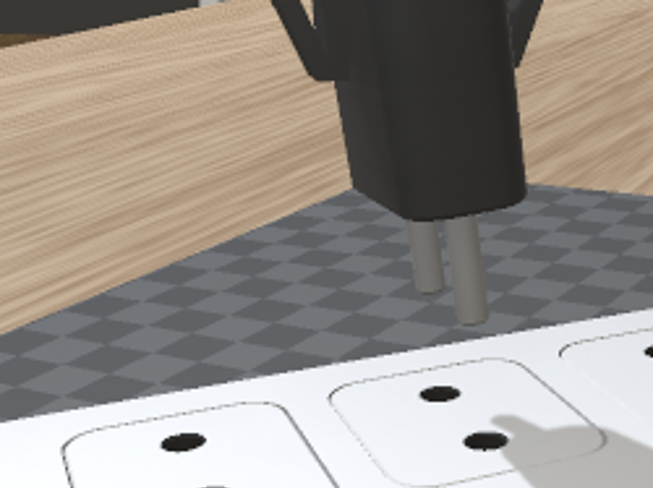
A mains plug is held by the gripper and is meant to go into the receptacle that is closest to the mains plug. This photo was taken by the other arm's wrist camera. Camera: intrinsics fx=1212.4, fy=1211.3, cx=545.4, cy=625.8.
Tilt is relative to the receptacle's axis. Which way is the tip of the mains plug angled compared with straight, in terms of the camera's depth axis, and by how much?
Toward the camera, 3°
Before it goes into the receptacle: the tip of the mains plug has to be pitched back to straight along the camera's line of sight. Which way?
Away from the lens
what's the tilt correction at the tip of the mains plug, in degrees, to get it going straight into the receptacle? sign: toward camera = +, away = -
-3°
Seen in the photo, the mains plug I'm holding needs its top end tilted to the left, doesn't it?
No
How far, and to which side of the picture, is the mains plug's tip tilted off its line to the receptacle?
4° to the right
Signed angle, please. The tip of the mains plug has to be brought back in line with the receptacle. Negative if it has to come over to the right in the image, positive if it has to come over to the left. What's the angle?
4°
